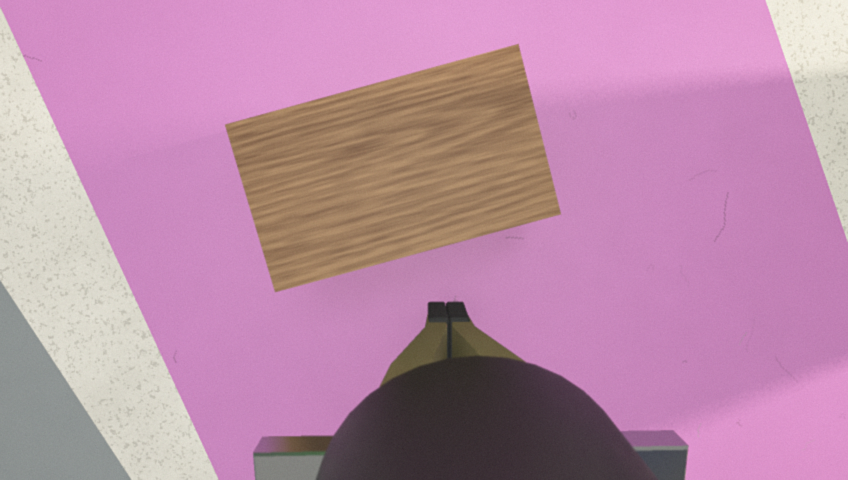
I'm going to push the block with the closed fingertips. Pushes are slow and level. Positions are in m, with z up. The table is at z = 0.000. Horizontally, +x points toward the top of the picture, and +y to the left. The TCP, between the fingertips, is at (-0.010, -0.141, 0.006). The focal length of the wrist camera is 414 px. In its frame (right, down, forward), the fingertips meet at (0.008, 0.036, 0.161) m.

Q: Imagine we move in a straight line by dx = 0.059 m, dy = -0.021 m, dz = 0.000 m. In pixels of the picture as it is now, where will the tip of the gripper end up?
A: (500, 177)

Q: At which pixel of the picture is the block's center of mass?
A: (398, 176)

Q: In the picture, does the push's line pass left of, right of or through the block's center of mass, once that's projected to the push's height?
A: Right of it

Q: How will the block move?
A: It slides, and turns counterclockwise by about 30° (seen from above).
